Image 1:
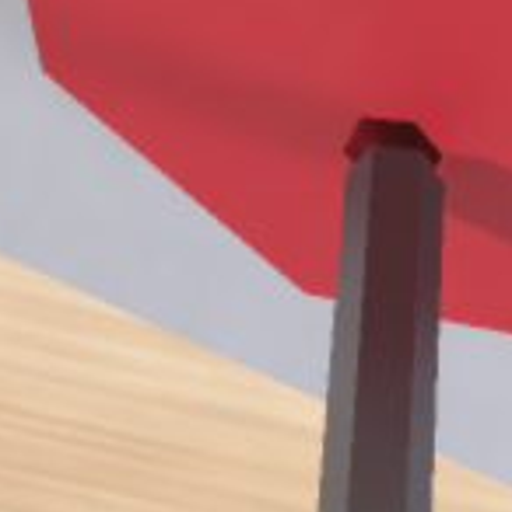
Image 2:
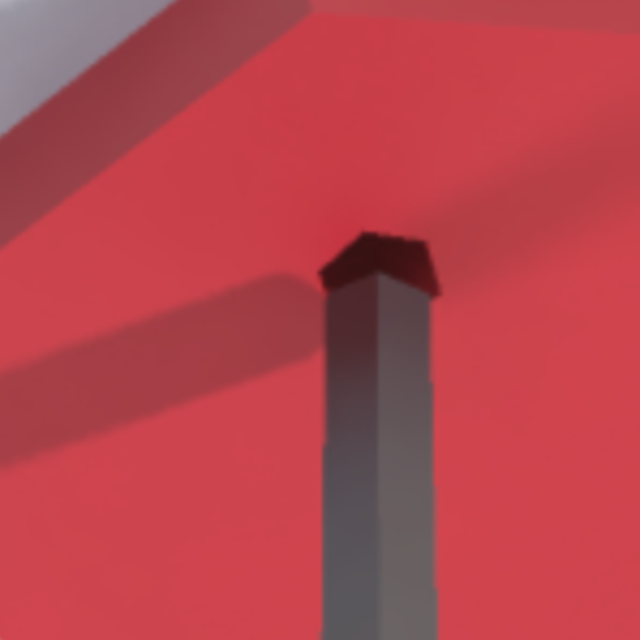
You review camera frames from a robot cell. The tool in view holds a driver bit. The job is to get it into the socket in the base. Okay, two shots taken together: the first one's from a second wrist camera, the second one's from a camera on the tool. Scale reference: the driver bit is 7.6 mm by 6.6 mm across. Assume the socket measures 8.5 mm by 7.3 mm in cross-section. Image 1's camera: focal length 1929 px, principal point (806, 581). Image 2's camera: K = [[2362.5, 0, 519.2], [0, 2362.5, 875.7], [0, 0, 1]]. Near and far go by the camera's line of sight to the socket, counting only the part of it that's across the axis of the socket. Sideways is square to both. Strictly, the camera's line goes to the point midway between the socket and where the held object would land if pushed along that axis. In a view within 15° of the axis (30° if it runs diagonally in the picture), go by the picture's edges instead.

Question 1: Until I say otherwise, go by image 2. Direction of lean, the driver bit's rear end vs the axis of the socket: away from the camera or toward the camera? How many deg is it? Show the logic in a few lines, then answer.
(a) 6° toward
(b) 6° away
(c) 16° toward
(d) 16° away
If it were straight, the driver bit would be seen about 39° from end-on
It's seen about 45° from end-on
Its rear end leans 45 - 39 = 6° away from the camera, so its tip points toward the camera
=> b

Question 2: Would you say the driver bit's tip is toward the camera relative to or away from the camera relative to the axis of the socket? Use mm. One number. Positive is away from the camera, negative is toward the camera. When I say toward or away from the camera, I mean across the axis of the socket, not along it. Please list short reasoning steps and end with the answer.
Image 2: tip at (378, 311), socket at (379, 283)
Image 1: tip at (395, 176), socket at (395, 156)
Let g be the gap along the axis, d the offset away from image 2's camera, and s the offset to the right in image 2
s ≈ -0.5 mm
In image 2 it looks 1.6 mm out along the axis: 0.62 g + 0.79 d = 1.6
In image 1 it looks 1.4 mm out along the axis: 0.7 g - 0.71 d - 0.08 s = 1.4
Solving: g = 2.2 mm, d = 0.3 mm
=> 0.3

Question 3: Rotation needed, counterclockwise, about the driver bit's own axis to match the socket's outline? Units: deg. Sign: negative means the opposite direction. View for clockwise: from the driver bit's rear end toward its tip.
13

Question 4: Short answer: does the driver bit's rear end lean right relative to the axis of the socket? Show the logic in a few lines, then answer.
Tip at (378, 311)
20 mm back along its center line: (379, 560)
If it were straight, that would be at (437, 526)
The difference has a component of 65.2 px left
At about 17.19 px/mm, that's 65.2 / 17.19 = 3.8 mm
Its rear end leans asin(3.8 / 20) = 11° that way, so its tip points right
=> no
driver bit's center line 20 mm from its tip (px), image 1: (384, 365)
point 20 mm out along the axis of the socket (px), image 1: (324, 335)
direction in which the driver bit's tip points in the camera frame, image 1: [-0.08, -0.81, 0.59]
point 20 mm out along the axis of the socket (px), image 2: (437, 494)
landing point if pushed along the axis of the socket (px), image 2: (371, 289)
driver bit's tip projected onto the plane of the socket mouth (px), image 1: (402, 157)

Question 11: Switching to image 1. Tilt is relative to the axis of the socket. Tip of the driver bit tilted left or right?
Left

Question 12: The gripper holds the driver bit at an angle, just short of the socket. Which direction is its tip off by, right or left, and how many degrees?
Left, 11 degrees
